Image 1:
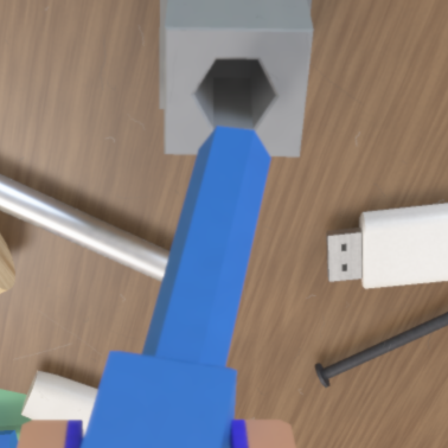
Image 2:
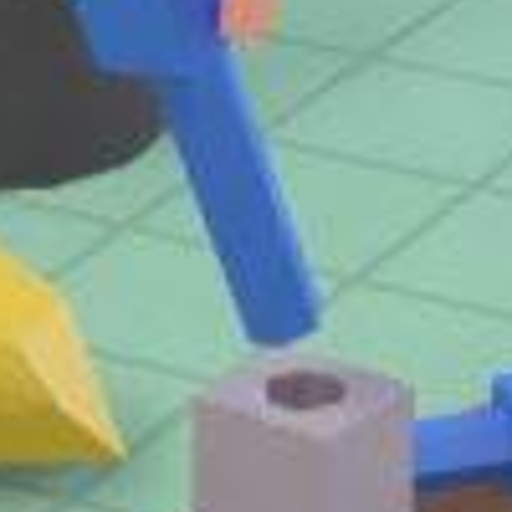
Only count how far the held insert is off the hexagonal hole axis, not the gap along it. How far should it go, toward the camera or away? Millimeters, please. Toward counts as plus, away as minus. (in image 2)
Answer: -4.0 mm
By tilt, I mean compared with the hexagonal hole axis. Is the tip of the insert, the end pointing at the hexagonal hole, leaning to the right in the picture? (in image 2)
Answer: Yes
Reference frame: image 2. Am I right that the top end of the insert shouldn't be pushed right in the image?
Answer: No
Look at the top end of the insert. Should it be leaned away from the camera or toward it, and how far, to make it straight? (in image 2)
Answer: Away from the camera, 7.8 degrees
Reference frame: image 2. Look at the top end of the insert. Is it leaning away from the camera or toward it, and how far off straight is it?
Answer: Toward the camera, 7.8 degrees
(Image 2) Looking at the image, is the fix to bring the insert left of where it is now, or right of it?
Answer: The fix is to bring it right.
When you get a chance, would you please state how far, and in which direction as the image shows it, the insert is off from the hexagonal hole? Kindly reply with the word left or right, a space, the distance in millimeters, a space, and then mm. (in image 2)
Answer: left 2.9 mm
